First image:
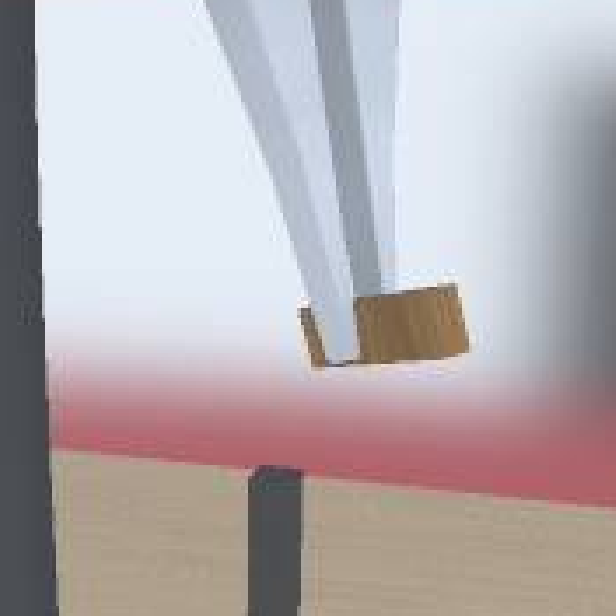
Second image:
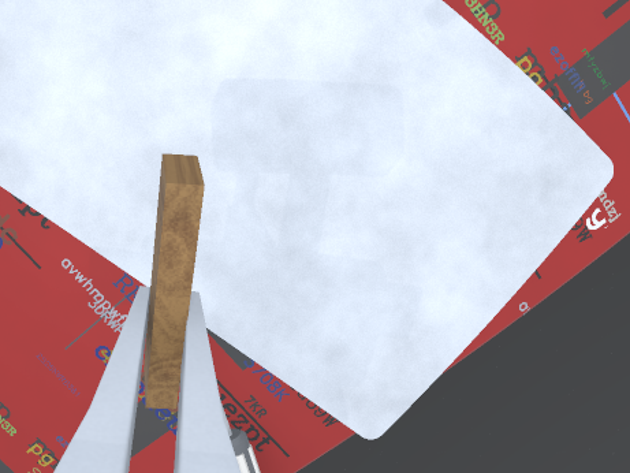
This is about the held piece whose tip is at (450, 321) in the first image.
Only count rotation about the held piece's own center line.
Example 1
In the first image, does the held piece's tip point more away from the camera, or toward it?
toward
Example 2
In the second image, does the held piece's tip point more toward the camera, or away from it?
toward
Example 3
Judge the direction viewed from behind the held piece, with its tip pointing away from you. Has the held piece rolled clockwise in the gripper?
yes
